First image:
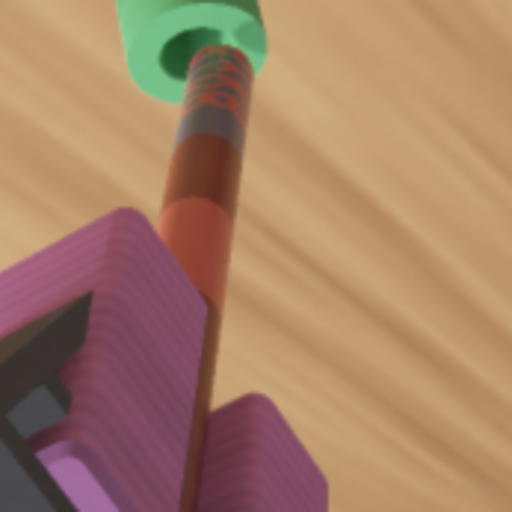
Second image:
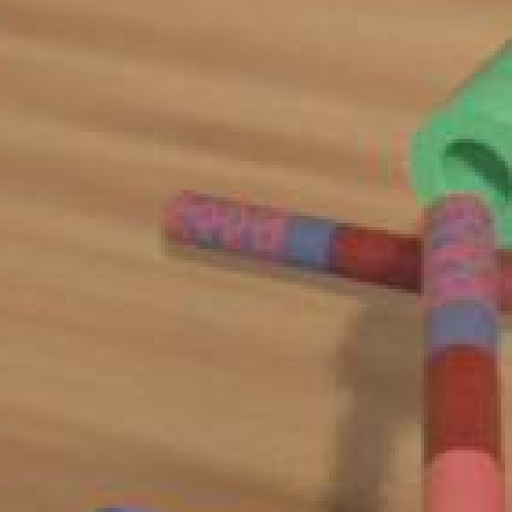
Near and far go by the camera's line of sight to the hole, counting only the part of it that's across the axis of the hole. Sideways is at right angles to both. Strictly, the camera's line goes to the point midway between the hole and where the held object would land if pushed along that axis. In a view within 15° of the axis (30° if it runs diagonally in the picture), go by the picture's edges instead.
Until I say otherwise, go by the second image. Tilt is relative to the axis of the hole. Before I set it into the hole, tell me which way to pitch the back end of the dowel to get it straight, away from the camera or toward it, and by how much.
Away from the camera by 16°
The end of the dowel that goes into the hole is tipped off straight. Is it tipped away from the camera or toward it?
away
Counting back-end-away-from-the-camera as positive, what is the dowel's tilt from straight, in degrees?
-16 degrees
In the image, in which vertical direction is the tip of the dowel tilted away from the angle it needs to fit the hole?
Up
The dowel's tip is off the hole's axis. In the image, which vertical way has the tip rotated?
Up
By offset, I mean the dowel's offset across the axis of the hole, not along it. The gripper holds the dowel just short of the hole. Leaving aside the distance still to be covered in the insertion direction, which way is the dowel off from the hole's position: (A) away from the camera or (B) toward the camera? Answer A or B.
A
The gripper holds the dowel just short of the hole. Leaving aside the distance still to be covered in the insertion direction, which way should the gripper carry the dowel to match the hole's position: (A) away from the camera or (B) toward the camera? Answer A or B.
B
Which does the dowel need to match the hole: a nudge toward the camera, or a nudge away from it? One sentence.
It needs a nudge toward the camera.
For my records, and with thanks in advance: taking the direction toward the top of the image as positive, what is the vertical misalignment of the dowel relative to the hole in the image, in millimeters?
-0.9 mm
